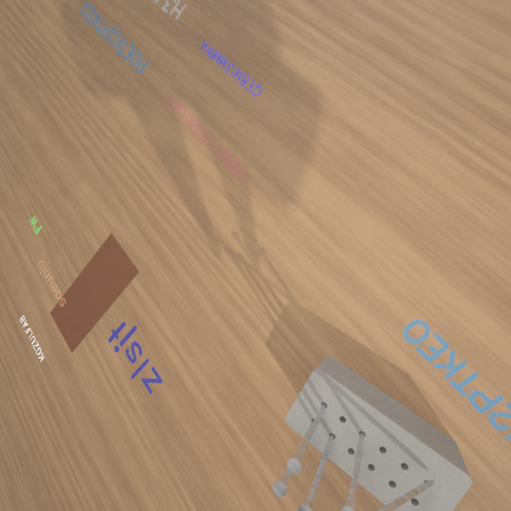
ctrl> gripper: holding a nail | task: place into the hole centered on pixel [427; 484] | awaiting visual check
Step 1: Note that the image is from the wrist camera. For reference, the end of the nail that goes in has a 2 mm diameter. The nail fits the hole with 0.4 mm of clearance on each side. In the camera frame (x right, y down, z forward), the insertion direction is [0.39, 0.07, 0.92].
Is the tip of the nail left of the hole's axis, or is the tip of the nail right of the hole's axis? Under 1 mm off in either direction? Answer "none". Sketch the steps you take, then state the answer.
Tip at [434, 480], hole at [427, 484]
Gap along the axis ≈ 2.1 mm
Pushed straight in, it lands at [433, 477]
Its miss has a component of 7.6 px right
Scale that way ≈ 2.83 px/mm
Offset = 7.6 / 2.83 = 2.7 mm
Answer: Right
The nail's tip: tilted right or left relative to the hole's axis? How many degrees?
Right, 33 degrees
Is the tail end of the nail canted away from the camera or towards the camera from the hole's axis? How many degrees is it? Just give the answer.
Towards, 8 degrees
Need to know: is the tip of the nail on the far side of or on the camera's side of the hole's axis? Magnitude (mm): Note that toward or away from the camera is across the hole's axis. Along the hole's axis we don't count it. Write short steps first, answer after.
Tip at [434, 480], hole at [427, 484]
Gap along the axis ≈ 2.1 mm
Pushed straight in, it lands at [433, 477]
Its miss has a component of 7.4 px towards the camera
Scale that way ≈ 2.78 px/mm
Offset = 7.4 / 2.78 = 2.7 mm
Answer: Camera's side, 2.7 mm
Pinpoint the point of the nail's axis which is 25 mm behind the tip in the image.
[395, 504]
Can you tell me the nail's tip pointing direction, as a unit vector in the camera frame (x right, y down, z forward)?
[0.84, 0.07, 0.54]
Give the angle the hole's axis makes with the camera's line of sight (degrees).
30 degrees
